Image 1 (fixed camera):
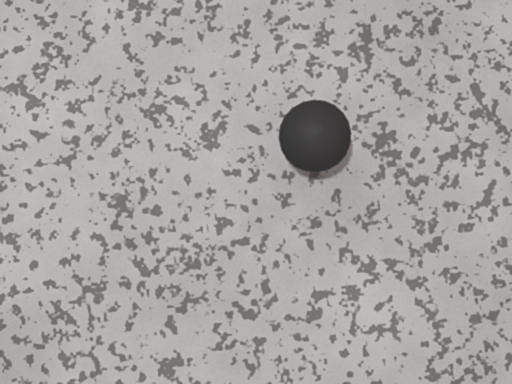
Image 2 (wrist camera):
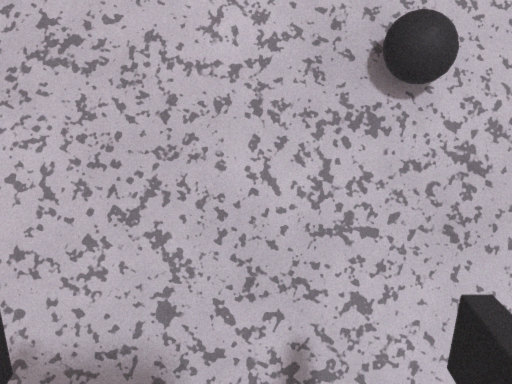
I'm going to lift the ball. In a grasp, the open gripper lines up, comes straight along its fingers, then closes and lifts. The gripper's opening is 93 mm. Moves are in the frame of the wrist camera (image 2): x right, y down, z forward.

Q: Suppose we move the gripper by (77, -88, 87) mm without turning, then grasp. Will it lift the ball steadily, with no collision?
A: No
